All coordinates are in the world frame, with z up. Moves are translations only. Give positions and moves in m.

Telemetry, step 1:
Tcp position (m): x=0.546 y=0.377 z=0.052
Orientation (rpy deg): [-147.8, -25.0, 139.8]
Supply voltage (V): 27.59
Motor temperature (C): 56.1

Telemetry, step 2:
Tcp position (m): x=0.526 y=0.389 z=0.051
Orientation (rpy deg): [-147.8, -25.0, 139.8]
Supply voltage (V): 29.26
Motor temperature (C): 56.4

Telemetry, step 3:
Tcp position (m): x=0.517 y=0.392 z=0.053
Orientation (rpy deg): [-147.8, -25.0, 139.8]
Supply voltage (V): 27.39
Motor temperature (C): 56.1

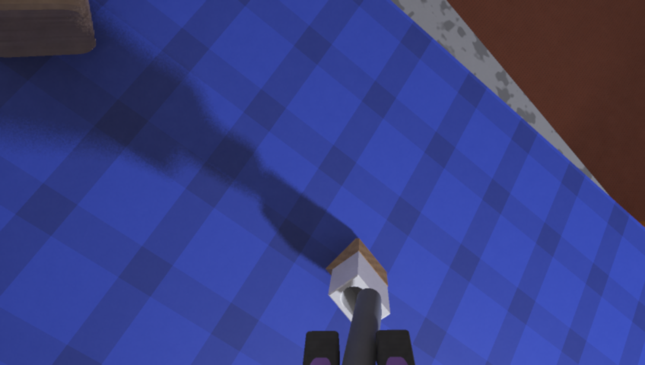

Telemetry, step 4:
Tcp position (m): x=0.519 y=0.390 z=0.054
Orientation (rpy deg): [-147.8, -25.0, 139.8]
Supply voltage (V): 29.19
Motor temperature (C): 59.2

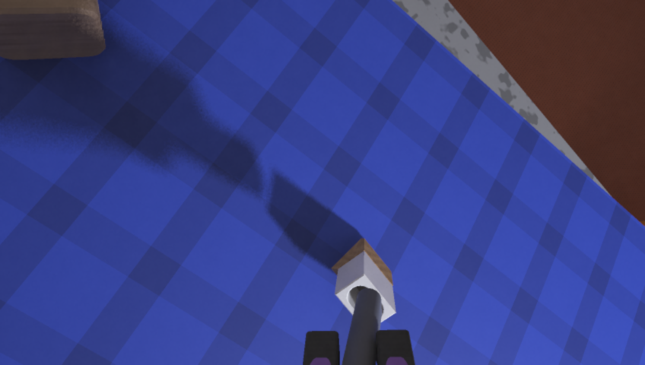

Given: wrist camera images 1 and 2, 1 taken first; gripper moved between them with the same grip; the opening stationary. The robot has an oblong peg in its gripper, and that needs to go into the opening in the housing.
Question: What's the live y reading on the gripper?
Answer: 0.390
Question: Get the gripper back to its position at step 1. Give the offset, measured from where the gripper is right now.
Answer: x=0.027 y=-0.013 z=-0.002
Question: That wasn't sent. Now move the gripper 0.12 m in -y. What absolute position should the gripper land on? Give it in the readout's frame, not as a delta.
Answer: x=0.519 y=0.270 z=0.054
